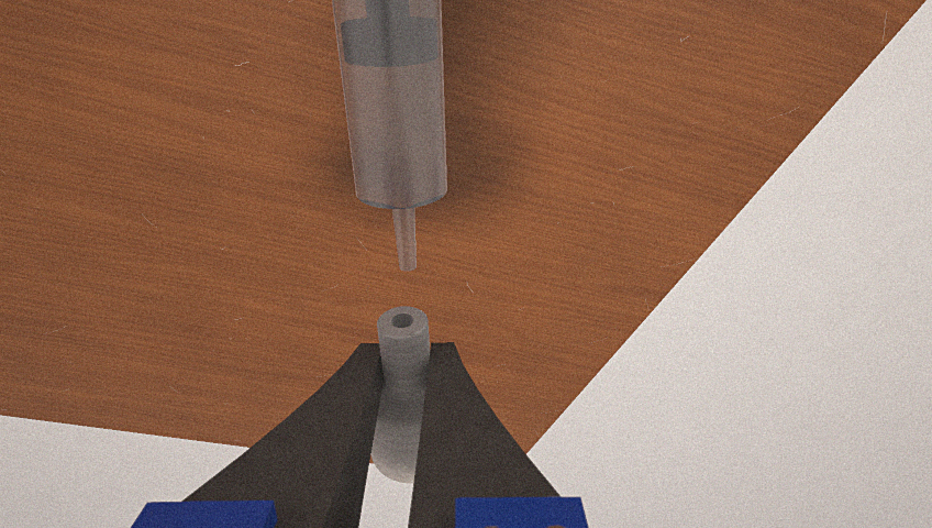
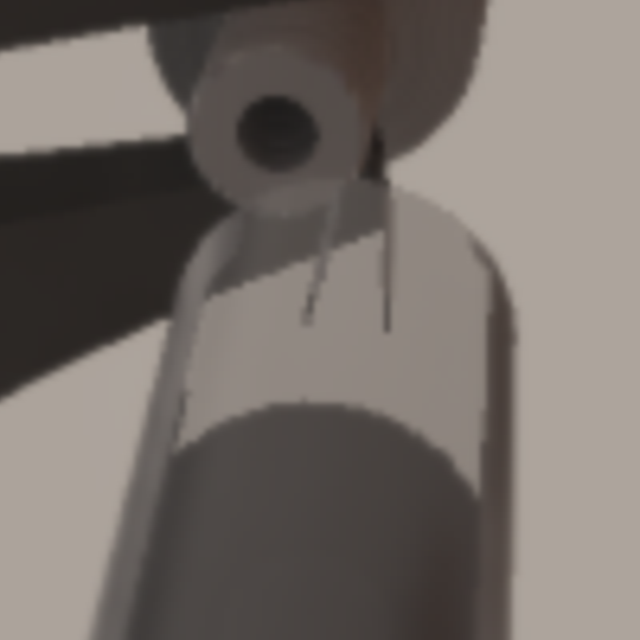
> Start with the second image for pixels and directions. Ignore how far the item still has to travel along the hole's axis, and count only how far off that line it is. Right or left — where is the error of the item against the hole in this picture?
Right
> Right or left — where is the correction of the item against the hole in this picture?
Left
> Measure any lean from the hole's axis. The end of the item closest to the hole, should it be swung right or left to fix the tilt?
It should be swung right.
